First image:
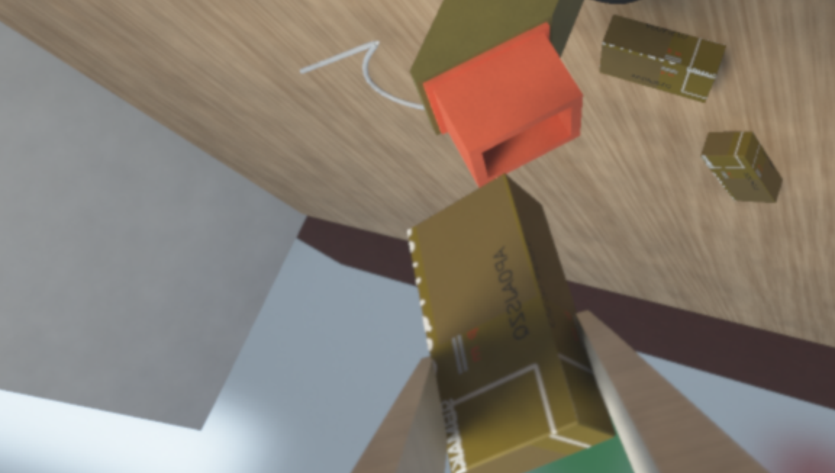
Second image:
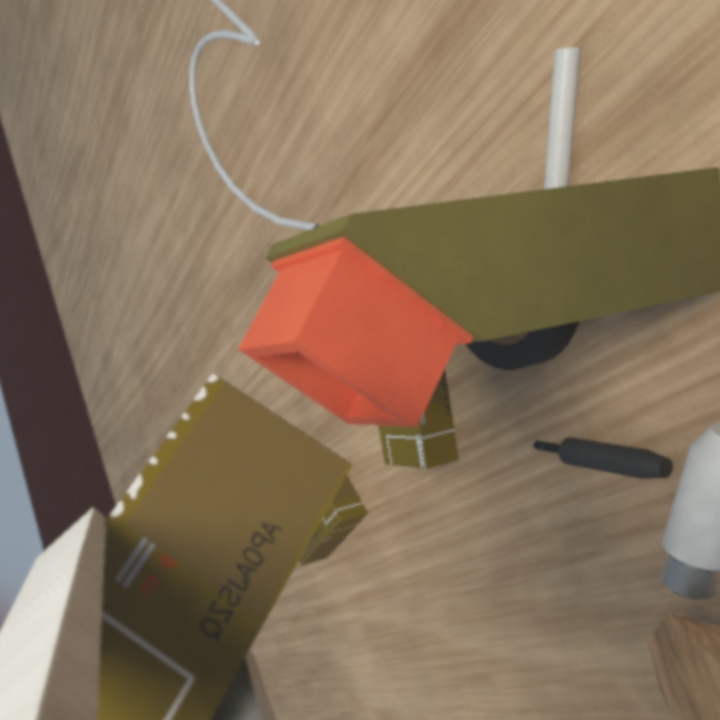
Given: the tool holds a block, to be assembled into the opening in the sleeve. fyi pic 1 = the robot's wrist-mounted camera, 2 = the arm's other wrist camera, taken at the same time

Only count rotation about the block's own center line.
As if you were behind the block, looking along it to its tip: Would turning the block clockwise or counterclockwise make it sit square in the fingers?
Clockwise
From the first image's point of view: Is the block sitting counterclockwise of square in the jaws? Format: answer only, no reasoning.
Yes
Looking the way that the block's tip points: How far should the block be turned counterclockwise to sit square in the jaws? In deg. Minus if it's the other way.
-23
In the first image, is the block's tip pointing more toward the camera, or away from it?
Away
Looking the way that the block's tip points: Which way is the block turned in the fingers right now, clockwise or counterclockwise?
Counterclockwise
